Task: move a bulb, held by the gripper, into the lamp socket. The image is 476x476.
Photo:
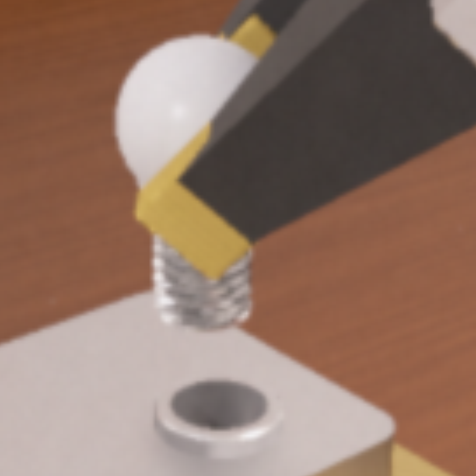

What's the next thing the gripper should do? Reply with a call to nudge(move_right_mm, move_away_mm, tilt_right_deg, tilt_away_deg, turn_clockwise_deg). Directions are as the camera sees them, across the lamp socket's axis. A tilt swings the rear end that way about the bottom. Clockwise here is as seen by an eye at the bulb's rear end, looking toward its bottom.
nudge(2.5, -0.1, 0, 0, 0)
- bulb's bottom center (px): (202, 311)
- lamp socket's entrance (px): (219, 404)
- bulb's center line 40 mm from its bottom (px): (203, 46)
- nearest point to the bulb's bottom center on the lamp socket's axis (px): (220, 312)
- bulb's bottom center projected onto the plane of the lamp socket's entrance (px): (202, 403)
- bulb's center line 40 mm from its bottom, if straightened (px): (203, 46)
